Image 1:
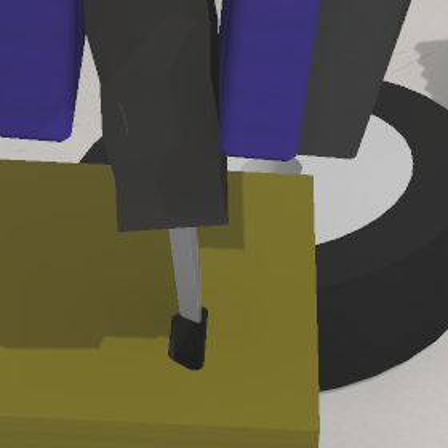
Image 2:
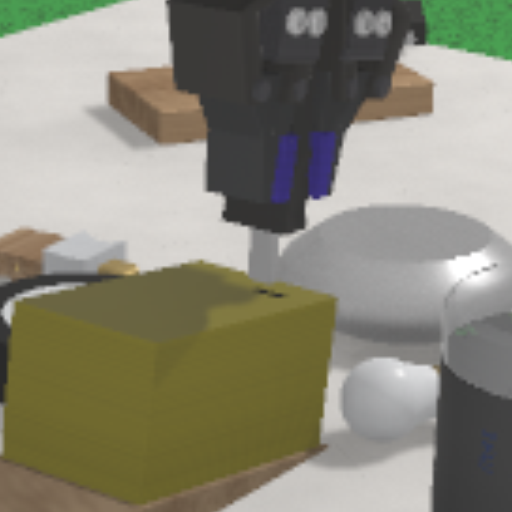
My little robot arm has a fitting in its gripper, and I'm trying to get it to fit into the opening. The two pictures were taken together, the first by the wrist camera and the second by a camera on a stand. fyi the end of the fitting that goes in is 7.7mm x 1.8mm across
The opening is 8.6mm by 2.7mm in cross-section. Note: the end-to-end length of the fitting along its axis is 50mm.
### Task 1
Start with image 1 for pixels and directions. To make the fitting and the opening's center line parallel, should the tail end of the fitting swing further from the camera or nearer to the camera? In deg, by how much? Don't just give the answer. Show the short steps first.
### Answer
If it were straight, the fitting would be seen about 53° from end-on
It's seen about 53° from end-on
Its tail end leans 53 - 53 = 0°
Answer: 0°
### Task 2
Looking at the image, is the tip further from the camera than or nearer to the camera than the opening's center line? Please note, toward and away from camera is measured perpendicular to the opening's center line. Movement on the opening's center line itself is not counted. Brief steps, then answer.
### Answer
Image 1: tip at (190, 297), opening at (188, 336)
Image 2: tip at (260, 280), opening at (268, 292)
Let g be the gap along the axis, d the offset away from image 1's camera, and s the offset to the right in image 1
s ≈ 0.2 mm
In image 1 it looks 3.5 mm out along the axis: 0.78 g + 0.63 d = 3.5
In image 2 it looks -2.2 mm across the axis (right is positive): -0.86 d + 0.51 s = -2.2
Solving: g = 2.3 mm, d = 2.7 mm
Answer: further
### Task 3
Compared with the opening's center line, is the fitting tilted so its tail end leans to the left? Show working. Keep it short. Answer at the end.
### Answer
Tip at (190, 297)
20 mm back along its center line: (166, 93)
If it were straight, that would be at (194, 91)
The difference has a component of 28.0 px to the left
At about 12.88 px/mm, that's 28.0 / 12.88 = 2.2 mm
Its tail end leans asin(2.2 / 20) = 6° that way, so its tip points to the right
Answer: yes
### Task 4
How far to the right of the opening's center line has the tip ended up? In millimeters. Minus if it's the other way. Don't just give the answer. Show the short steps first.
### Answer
Tip at (190, 297), opening at (188, 336)
Gap along the axis ≈ 2.3 mm
Pushed straight in, it lands at (190, 318)
Its miss has a component of 2.0 px to the right
Scale that way ≈ 11.3 px/mm
Offset = 2.0 / 11.3 = 0.2 mm
Answer: 0.2
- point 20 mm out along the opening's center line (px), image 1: (191, 135)
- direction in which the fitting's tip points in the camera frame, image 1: [0.06, 0.73, 0.68]
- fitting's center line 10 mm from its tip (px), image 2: (262, 238)
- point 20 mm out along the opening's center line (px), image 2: (278, 205)
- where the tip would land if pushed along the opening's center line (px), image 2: (259, 290)
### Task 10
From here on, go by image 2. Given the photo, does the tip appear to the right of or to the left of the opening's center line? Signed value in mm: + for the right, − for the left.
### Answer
-2.2
